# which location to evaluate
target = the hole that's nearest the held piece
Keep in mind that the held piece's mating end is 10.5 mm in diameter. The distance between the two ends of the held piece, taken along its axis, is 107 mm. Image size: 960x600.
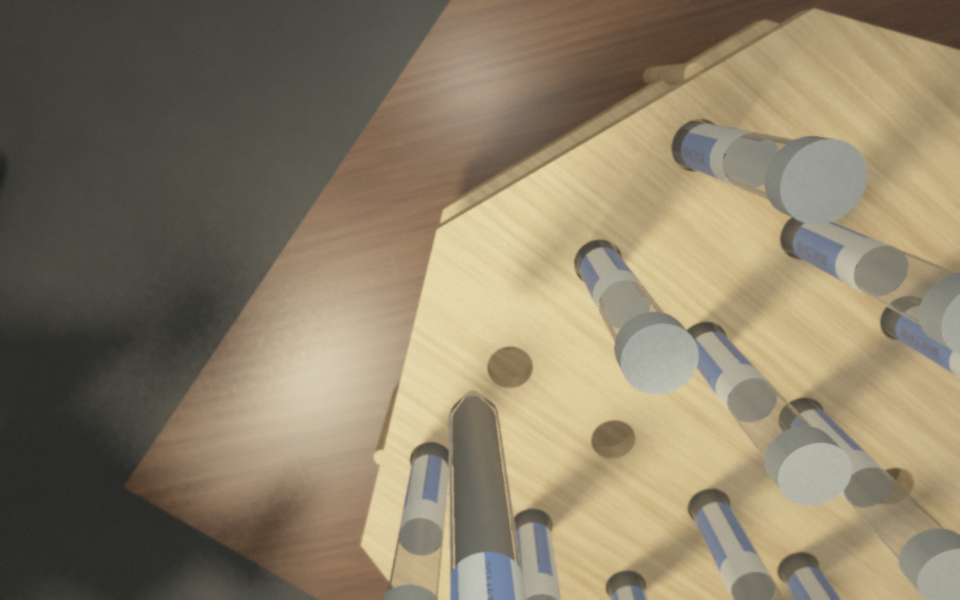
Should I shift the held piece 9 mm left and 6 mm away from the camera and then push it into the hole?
Not yet. That move goes the wrong way. Swing the held piece's rear end 3 deg left and 3 deg towards the camera, pivoting on its tip. Shift the held piece 9 mm right and 6 mm away from the camera. Then push it straight in.
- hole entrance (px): (510, 367)
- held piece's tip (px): (472, 395)
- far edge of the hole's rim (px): (510, 388)
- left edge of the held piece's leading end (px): (466, 395)
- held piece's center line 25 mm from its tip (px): (477, 463)
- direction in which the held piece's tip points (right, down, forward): [-0.04, -0.37, 0.93]
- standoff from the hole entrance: 28 mm
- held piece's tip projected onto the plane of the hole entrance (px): (473, 345)
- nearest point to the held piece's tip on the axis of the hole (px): (514, 419)
